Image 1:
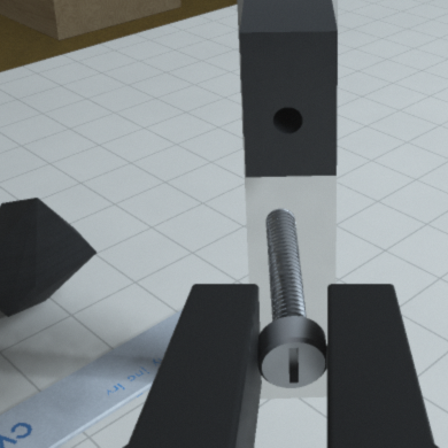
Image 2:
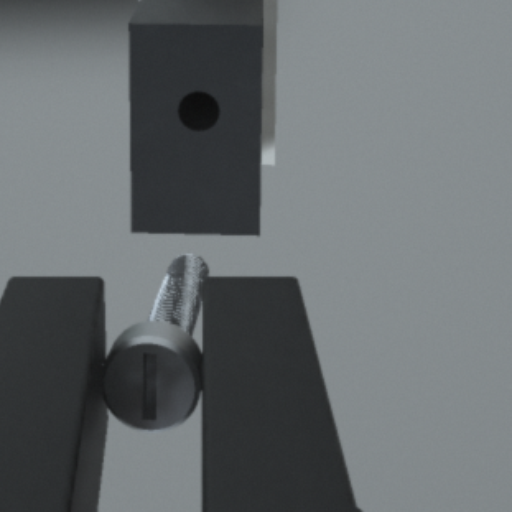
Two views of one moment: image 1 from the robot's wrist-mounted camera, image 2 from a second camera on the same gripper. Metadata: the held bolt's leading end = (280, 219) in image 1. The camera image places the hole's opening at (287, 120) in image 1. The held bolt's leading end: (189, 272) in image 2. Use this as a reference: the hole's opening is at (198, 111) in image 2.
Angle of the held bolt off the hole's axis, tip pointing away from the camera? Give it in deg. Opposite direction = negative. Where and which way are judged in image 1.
-6
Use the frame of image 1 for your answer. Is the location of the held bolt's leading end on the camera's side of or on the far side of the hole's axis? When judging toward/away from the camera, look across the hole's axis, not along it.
camera's side
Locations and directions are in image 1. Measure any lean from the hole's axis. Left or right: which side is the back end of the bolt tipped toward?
Right
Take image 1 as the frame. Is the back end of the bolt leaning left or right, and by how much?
Right, 3°
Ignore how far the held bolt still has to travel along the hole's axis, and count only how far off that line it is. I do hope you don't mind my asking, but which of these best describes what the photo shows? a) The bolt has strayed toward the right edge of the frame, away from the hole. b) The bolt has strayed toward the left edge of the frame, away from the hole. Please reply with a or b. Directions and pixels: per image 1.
b
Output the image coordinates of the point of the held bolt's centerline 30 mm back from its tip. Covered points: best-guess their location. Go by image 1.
(292, 354)
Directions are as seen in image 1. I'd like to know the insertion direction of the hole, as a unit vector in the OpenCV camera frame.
[-0.05, -0.41, 0.91]
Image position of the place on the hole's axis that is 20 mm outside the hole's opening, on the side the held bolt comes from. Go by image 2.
(190, 154)
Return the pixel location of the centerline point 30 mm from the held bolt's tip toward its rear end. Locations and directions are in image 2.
(152, 377)
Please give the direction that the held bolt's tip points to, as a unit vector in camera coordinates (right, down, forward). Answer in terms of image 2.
[0.10, -0.13, 0.99]
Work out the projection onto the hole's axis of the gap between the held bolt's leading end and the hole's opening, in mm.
48.3 mm
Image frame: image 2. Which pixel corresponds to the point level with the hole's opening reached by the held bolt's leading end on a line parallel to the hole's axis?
(208, 140)
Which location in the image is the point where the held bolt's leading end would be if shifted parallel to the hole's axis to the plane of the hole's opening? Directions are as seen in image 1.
(280, 101)
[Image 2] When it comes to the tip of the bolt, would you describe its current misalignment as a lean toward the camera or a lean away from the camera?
Away
